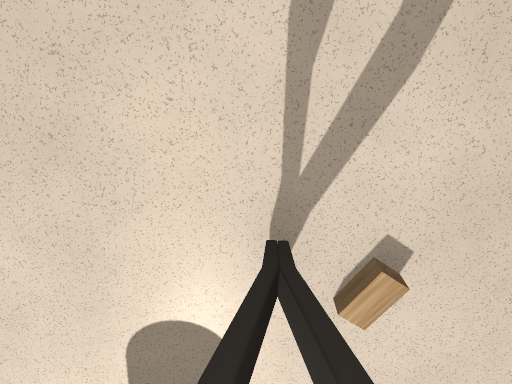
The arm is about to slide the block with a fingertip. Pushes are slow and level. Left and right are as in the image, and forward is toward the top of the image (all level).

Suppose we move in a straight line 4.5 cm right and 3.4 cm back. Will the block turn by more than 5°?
Yes

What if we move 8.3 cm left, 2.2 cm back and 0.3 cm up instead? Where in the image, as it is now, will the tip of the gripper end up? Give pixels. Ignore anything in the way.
[132, 288]

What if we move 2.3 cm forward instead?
[277, 218]
